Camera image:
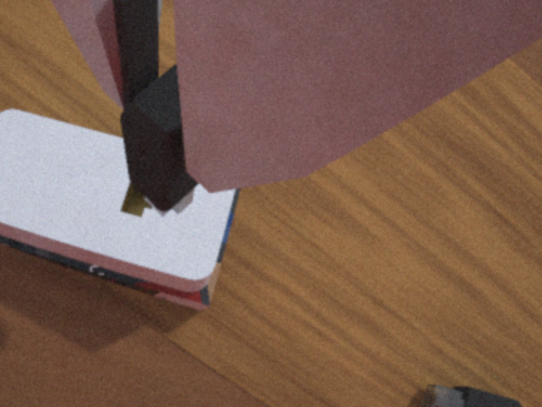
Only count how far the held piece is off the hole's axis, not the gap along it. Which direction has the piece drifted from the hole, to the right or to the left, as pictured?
It has drifted to the right.

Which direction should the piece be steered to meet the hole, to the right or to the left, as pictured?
It should be steered to the left.

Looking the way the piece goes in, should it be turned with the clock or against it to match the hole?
Against it

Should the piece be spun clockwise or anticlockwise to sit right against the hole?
anticlockwise

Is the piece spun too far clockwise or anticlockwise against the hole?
clockwise

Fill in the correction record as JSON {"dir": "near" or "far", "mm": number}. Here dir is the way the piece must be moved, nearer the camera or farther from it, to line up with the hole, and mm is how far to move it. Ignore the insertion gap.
{"dir": "far", "mm": 9.7}
